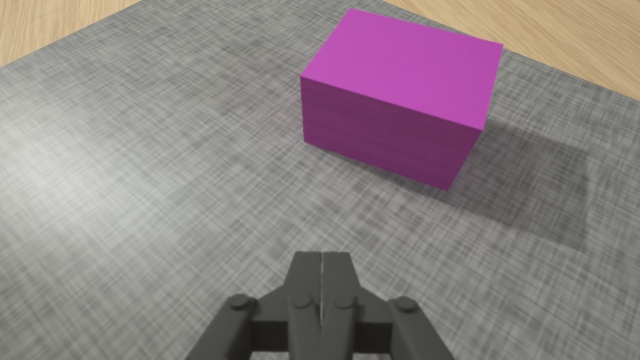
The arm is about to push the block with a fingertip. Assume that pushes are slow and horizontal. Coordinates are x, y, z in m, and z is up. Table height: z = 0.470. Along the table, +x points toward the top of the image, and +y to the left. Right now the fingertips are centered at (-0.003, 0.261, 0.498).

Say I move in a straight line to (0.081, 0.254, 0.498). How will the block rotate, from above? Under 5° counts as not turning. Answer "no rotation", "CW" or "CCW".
CW

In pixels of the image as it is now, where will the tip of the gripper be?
(335, 91)

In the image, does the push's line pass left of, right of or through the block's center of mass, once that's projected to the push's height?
Left of it
